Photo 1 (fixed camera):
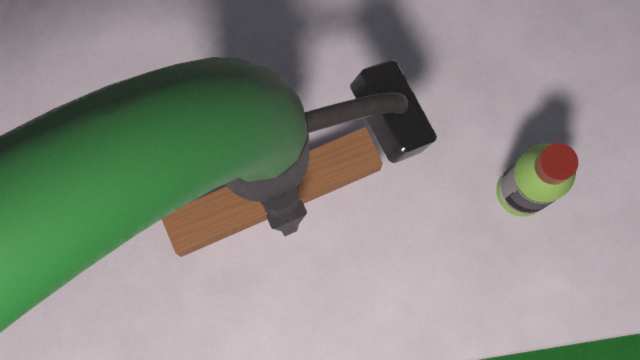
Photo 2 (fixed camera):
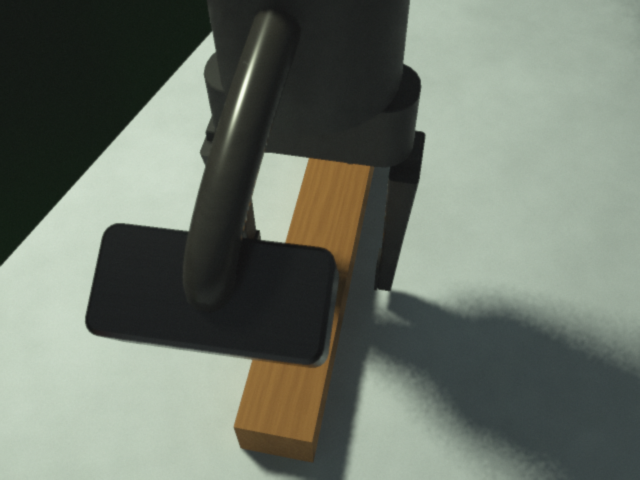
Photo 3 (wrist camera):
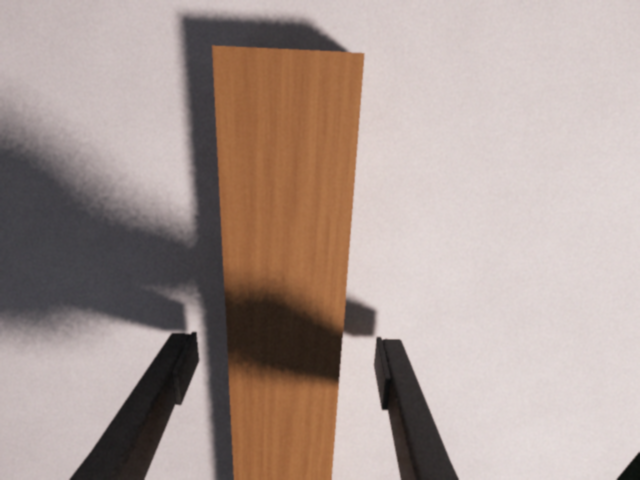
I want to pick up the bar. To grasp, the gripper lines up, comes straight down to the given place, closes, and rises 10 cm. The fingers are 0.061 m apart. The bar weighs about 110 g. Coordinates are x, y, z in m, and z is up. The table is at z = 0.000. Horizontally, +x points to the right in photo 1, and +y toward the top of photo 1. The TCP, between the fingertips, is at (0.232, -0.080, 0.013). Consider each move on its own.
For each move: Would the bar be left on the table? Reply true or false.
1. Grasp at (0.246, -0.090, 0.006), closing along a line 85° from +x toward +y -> true
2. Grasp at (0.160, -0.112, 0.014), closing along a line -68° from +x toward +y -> false
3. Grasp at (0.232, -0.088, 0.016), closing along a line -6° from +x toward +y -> true
